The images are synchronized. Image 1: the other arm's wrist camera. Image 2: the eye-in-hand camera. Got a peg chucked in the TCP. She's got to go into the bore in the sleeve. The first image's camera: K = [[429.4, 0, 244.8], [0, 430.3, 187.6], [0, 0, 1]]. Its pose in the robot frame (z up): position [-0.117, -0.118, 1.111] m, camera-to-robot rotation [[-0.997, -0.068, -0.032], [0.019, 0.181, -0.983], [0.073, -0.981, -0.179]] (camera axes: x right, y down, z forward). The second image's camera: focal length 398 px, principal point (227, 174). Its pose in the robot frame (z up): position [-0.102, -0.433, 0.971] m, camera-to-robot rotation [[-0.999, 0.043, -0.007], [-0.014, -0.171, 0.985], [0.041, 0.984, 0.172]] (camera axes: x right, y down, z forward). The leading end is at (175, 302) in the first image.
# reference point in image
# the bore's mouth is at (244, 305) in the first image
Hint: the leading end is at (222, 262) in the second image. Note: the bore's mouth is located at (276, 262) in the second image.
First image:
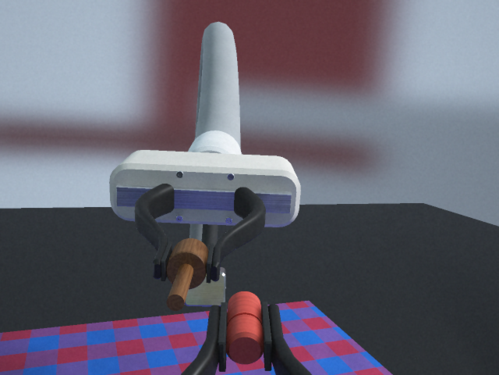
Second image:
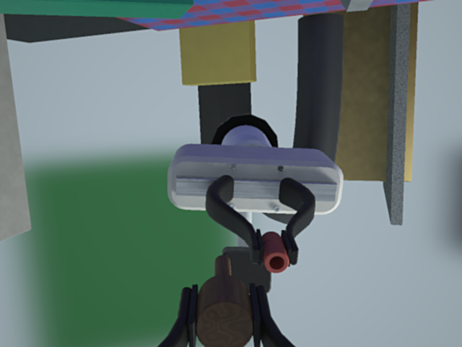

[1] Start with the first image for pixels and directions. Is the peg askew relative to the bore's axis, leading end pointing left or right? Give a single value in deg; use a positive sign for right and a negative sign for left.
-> -1
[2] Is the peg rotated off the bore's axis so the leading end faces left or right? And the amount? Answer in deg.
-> left, 1°
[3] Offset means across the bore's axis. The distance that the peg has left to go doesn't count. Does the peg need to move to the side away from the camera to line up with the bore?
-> No
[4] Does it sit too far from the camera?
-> Yes.
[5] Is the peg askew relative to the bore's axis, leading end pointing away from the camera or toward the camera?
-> toward
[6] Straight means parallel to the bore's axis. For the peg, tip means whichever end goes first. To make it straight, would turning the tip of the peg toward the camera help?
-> No
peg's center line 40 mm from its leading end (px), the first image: (188, 263)
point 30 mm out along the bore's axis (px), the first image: (243, 265)
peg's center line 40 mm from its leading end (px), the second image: (224, 311)
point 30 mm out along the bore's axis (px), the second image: (287, 300)
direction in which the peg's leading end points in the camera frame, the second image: [-0.03, -0.19, 0.98]
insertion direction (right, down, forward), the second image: [-0.02, -0.28, 0.96]
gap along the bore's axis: 12.2 mm
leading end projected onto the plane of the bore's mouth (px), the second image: (222, 249)
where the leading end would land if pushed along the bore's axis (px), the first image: (170, 321)
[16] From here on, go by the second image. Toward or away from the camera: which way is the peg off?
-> Toward the camera
